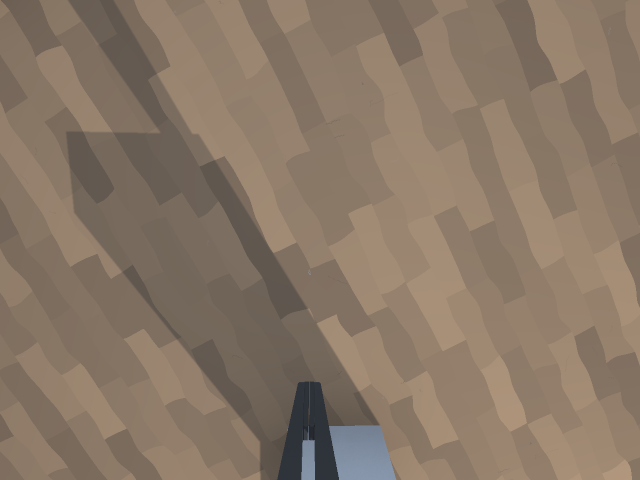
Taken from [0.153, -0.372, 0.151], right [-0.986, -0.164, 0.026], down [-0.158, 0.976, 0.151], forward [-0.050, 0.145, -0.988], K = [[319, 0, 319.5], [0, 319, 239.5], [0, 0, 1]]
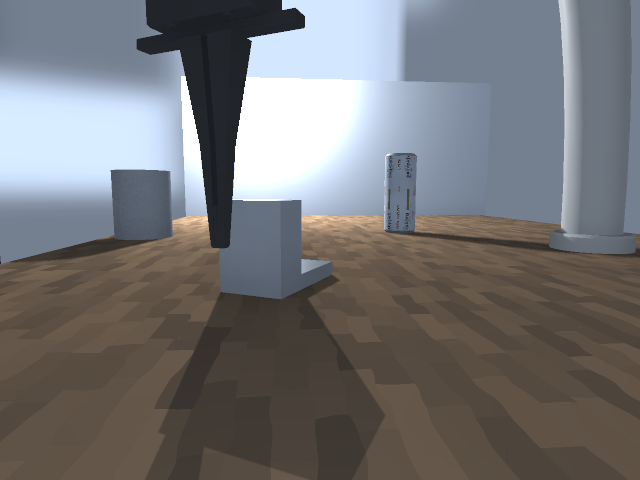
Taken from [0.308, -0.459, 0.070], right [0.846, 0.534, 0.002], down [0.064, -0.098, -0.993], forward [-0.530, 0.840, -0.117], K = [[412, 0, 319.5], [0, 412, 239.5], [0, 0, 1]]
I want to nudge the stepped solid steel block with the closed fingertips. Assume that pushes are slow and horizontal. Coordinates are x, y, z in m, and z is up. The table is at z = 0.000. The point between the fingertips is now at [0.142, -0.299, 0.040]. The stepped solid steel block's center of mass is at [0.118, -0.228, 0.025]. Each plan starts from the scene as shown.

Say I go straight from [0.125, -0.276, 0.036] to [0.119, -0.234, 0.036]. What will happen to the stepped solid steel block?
It slides along with almost no turn.

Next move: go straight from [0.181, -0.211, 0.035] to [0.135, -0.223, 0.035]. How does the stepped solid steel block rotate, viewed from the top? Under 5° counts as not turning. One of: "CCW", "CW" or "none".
none

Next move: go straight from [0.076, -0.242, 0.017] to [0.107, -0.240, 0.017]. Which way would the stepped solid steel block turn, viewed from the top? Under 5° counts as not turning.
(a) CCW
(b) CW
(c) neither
a

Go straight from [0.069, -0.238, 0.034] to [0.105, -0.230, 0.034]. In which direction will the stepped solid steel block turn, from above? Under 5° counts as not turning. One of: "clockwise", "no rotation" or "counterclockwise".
no rotation

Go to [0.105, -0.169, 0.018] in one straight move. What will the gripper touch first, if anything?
The stepped solid steel block

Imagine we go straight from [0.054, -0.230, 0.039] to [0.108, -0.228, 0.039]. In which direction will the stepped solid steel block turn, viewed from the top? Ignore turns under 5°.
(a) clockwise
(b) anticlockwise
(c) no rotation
c

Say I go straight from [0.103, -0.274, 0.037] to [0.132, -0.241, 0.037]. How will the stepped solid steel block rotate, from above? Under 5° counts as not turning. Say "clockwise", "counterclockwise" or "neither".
counterclockwise

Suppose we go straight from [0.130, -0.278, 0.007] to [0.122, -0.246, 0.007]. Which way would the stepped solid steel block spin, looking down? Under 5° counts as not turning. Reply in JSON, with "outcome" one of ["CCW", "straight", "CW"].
{"outcome": "straight"}

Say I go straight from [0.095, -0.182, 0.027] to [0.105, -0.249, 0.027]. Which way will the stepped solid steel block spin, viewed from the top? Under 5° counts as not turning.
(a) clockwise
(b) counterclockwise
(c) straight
b

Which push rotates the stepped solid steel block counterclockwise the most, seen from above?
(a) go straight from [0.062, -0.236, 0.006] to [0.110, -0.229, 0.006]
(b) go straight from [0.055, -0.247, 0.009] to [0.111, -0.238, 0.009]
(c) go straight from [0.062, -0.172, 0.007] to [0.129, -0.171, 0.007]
(b)
